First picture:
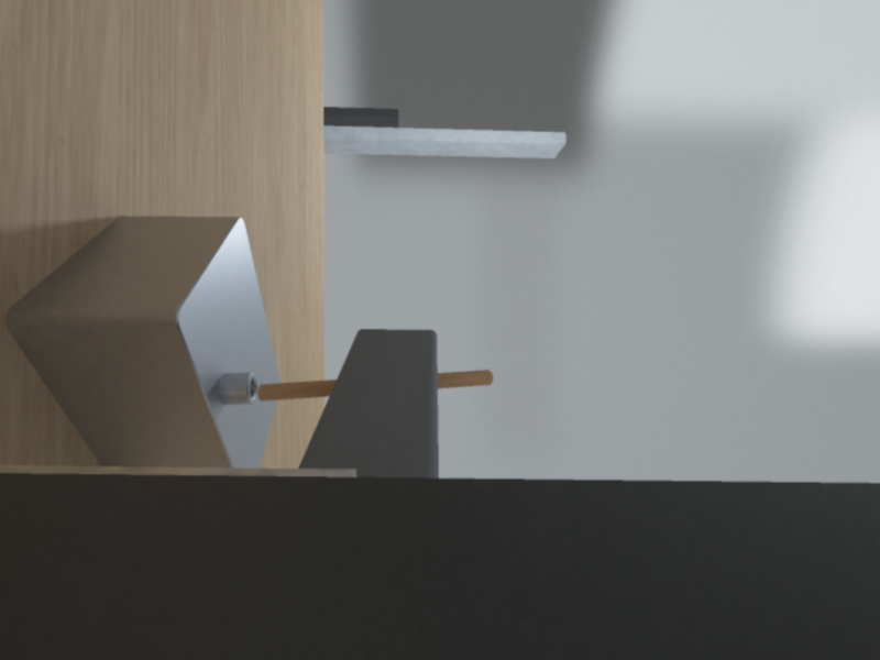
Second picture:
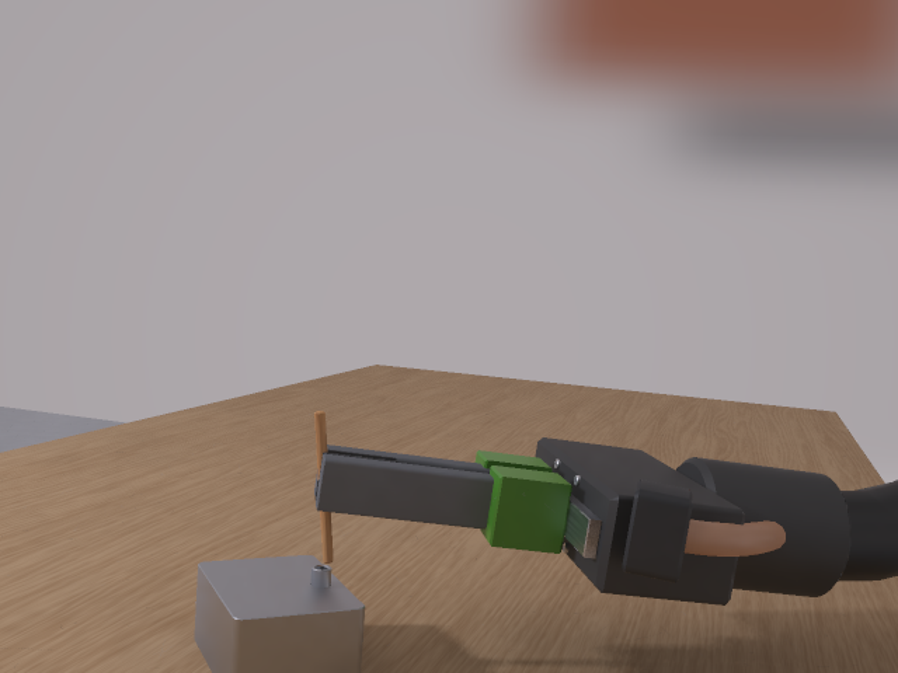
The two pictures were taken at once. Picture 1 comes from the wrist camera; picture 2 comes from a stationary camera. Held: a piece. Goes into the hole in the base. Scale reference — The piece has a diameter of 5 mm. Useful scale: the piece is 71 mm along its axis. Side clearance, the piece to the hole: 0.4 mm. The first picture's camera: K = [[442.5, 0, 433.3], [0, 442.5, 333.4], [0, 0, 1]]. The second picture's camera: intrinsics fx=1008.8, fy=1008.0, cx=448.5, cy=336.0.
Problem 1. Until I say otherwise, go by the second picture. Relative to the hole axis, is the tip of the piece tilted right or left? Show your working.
Tip at (328, 562)
50 mm back along its center line: (322, 456)
If it were straight, that would be at (334, 456)
The difference has a component of 12.5 px left
At about 2.19 px/mm, that's 12.5 / 2.19 = 5.7 mm
Its tail end leans asin(5.7 / 50) = 7° that way, so its tip points right
Final answer: right
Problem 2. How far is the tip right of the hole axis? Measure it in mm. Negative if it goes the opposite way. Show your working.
Tip at (328, 562), hole at (321, 567)
Gap along the axis ≈ 2.3 mm
Pushed straight in, it lands at (327, 567)
Its miss has a component of 6.3 px right
Scale that way ≈ 2.18 px/mm
Offset = 6.3 / 2.18 = 2.9 mm
Final answer: +2.9
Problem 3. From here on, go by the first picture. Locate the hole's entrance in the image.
(253, 388)
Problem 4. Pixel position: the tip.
(258, 392)
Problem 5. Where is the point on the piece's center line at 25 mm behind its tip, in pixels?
(346, 387)
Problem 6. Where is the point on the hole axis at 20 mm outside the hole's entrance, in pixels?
(322, 386)
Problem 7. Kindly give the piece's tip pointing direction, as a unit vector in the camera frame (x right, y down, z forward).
[-0.98, 0.05, -0.20]
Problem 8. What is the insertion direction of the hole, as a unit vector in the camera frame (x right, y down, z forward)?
[-1.00, 0.01, -0.09]
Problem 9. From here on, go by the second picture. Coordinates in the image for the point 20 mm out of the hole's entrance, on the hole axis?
(324, 524)
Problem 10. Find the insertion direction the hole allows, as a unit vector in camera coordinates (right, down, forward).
[-0.07, 0.99, 0.08]
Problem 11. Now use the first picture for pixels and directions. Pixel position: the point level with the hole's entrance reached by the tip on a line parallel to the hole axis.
(250, 393)
